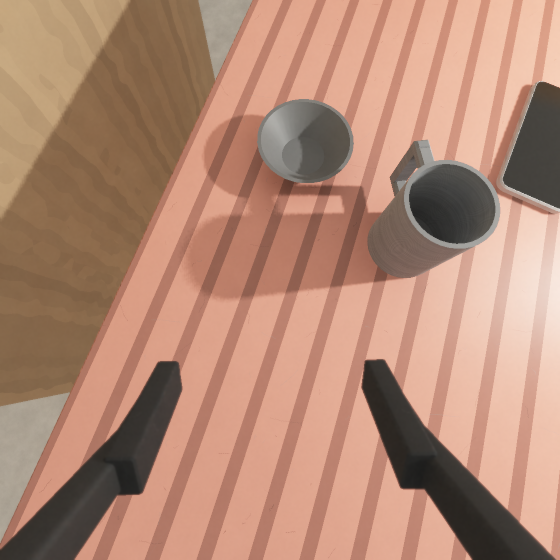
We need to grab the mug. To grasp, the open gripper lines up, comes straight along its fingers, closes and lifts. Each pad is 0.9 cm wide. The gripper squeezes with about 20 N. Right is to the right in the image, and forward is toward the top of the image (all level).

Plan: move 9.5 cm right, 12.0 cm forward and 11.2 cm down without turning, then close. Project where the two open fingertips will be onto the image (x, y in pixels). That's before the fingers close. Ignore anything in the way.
(356, 204) and (432, 205)

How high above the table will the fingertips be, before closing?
6.0 cm

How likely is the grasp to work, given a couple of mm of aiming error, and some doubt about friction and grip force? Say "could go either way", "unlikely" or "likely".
likely

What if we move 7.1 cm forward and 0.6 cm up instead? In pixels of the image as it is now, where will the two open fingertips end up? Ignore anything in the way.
(190, 176) and (355, 177)

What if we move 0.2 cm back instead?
(181, 383) and (362, 381)

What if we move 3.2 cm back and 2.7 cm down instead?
(195, 454) and (348, 451)

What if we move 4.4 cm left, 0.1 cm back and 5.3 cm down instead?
(122, 369) and (245, 368)

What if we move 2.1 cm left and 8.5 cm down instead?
(186, 364) and (287, 363)

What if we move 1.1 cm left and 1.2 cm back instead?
(144, 415) and (331, 412)

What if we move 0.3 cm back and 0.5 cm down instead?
(185, 382) and (360, 380)

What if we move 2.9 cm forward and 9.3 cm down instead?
(225, 318) and (319, 318)
